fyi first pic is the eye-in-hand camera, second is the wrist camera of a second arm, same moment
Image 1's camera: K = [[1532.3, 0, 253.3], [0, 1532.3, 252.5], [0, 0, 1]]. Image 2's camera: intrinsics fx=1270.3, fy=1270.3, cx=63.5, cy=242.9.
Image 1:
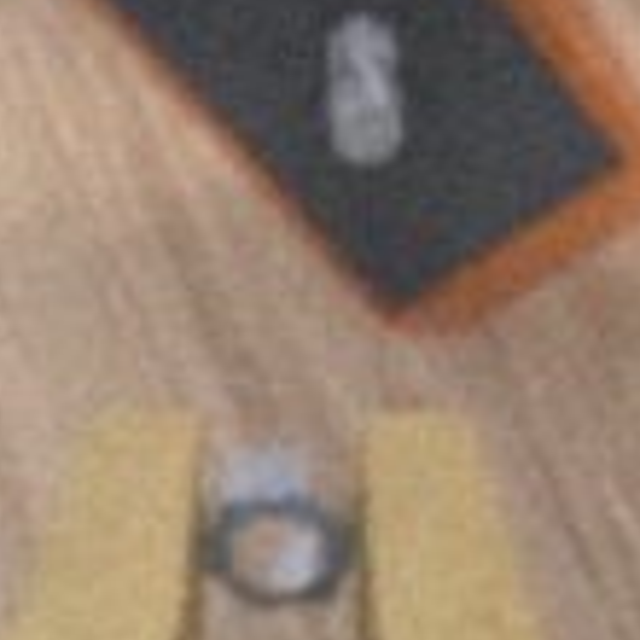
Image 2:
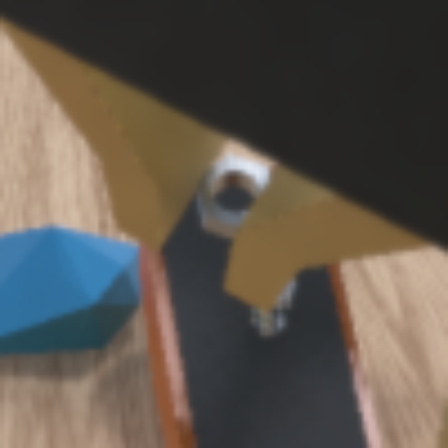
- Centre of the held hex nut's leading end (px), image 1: (280, 502)
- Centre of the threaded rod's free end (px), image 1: (367, 133)
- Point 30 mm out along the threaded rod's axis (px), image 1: (378, 325)
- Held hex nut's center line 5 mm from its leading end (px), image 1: (277, 553)
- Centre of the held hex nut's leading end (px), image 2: (234, 206)
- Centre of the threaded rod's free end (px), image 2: (276, 284)
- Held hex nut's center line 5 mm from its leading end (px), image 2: (235, 191)
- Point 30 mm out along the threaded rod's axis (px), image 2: (295, 212)
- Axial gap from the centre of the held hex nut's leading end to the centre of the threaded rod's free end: 40.0 mm
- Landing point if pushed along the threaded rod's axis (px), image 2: (219, 303)
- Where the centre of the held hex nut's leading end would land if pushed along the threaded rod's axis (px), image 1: (290, 209)
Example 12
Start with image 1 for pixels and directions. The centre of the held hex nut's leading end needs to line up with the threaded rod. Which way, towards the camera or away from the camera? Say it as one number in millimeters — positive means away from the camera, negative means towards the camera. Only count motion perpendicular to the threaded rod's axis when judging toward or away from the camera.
-7.6
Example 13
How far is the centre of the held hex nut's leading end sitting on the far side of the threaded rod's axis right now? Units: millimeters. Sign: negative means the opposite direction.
7.6
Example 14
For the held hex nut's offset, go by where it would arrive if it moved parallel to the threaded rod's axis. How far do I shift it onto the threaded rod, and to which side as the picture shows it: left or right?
6.8 mm to the right
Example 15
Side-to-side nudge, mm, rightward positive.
6.8 mm
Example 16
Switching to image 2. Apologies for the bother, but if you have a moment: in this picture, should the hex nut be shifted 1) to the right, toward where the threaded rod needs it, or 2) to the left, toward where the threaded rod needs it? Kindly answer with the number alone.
1
